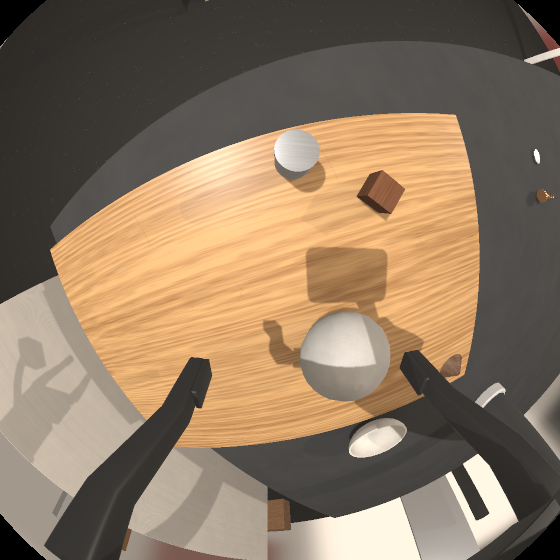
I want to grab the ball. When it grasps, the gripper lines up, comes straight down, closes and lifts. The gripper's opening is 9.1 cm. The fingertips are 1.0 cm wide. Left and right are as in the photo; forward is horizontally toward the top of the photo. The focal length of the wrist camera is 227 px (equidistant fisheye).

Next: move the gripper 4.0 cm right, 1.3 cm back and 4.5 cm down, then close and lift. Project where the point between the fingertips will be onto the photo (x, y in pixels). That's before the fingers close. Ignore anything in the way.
(359, 335)

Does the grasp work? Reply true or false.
false

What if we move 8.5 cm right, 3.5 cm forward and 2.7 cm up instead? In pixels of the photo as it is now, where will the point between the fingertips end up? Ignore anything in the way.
(512, 313)

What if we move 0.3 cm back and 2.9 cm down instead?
(304, 339)

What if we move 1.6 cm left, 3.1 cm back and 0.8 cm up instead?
(276, 424)

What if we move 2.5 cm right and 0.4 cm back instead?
(362, 370)

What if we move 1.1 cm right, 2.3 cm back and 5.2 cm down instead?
(314, 345)

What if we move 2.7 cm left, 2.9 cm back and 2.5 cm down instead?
(258, 378)

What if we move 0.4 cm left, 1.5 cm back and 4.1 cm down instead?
(295, 345)

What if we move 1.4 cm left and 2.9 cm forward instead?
(282, 311)
